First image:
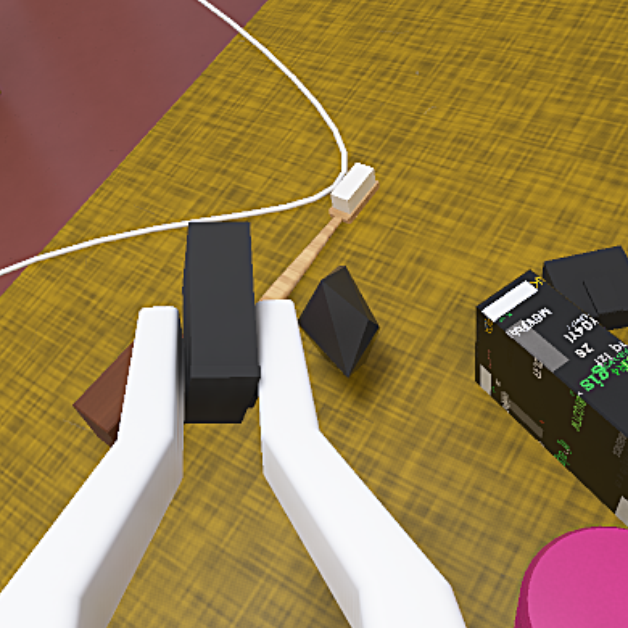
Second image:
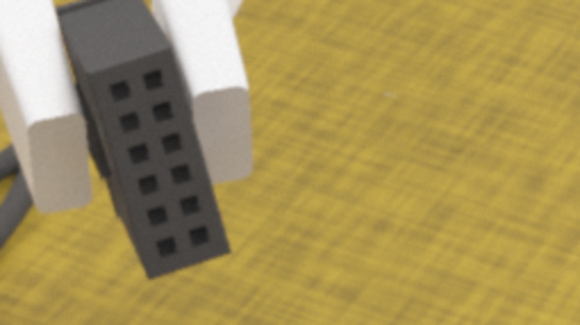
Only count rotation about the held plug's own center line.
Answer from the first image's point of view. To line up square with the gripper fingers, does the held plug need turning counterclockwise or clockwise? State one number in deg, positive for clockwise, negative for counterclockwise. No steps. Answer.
-8
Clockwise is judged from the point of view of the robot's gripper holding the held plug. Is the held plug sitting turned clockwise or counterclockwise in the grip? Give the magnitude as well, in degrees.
8° clockwise
